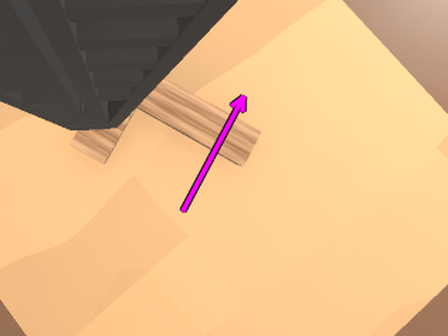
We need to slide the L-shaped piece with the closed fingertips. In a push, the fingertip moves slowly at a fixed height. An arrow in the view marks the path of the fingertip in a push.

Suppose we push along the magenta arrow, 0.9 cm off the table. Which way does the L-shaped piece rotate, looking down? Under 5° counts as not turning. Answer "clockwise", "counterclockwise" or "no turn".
counterclockwise
